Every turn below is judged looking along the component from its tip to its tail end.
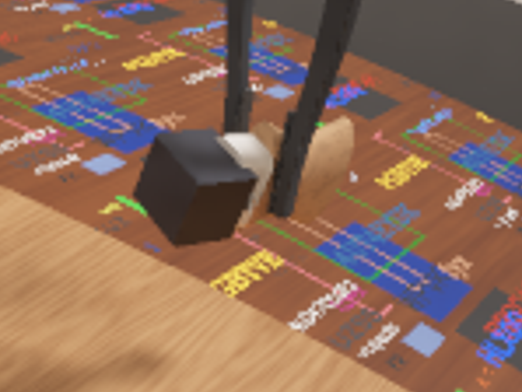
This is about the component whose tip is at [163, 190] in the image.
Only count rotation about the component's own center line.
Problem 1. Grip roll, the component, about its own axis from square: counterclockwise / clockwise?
Clockwise
